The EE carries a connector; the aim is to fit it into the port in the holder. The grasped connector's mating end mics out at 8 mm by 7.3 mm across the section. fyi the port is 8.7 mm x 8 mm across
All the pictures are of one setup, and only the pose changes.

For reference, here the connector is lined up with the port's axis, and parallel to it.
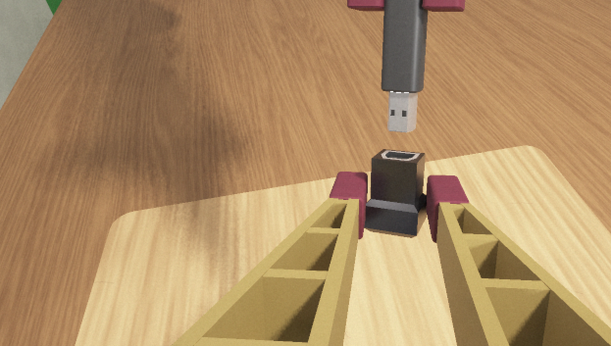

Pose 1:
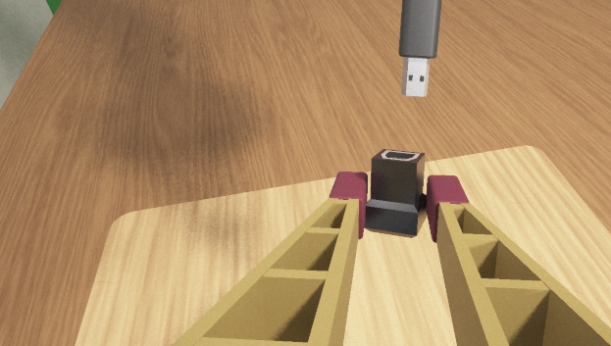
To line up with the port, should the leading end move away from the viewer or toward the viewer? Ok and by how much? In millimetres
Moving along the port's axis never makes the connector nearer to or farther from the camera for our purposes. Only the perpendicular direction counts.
8.5 mm toward
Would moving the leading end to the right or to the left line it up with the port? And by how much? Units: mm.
3.6 mm left
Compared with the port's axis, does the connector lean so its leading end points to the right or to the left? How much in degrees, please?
2 deg left

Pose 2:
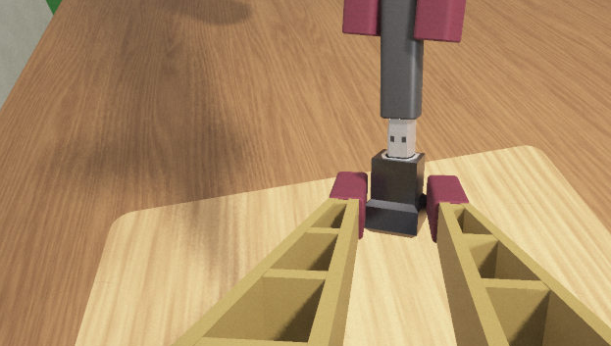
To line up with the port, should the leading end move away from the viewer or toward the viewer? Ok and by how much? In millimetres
0.1 mm away
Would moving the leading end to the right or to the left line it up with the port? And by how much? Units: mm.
0.3 mm left
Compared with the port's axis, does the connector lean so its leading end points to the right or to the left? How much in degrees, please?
2 deg right

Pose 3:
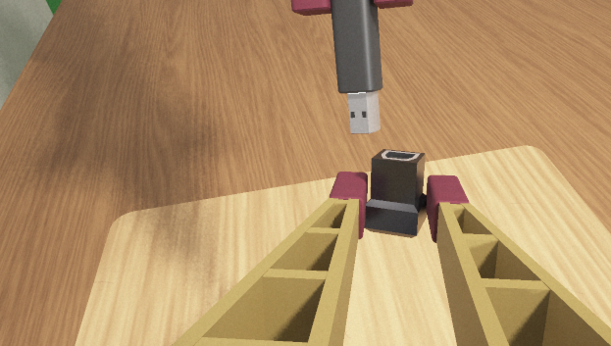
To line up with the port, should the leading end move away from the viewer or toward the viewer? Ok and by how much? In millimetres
4.3 mm away
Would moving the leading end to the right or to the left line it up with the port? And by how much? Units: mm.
11.0 mm right
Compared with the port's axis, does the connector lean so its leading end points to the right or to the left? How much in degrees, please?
6 deg right

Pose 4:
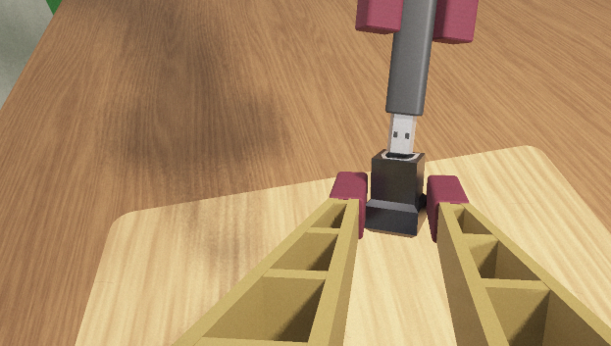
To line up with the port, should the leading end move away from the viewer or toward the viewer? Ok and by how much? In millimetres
0.3 mm toward
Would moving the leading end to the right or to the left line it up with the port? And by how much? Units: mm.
0.0 mm
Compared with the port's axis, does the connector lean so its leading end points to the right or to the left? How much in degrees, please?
4 deg left

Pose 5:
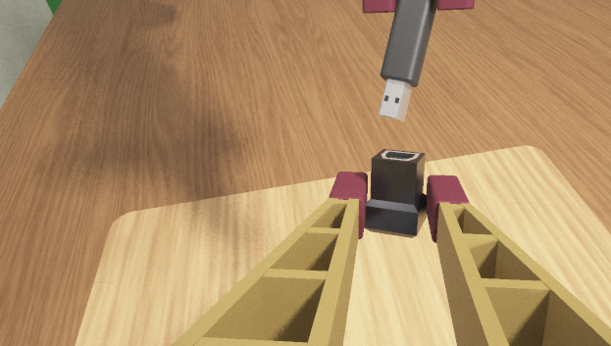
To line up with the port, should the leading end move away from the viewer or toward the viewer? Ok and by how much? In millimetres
8.2 mm toward
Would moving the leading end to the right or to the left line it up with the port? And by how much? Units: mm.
3.4 mm right
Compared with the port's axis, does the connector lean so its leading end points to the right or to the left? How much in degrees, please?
11 deg left

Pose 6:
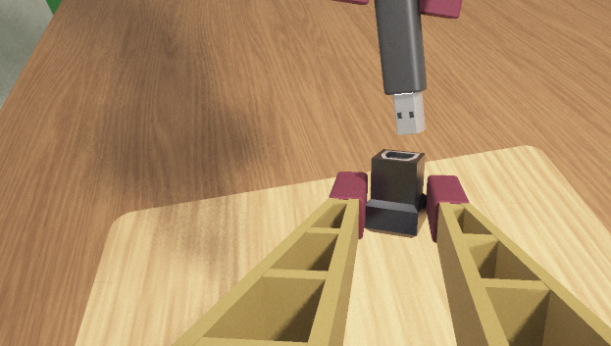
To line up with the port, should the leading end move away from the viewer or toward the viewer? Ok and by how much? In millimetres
3.5 mm away
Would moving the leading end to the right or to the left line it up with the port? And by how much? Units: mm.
2.9 mm left
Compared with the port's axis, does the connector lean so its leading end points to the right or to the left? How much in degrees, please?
9 deg right

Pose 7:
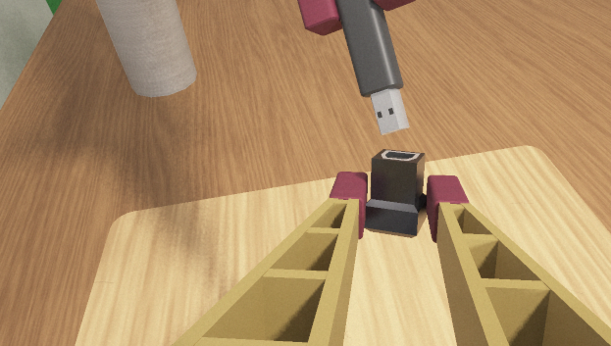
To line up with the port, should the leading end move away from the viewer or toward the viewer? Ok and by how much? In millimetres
7.2 mm away
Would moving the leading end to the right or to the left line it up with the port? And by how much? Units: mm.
1.9 mm right
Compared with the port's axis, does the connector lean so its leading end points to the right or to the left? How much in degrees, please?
18 deg right
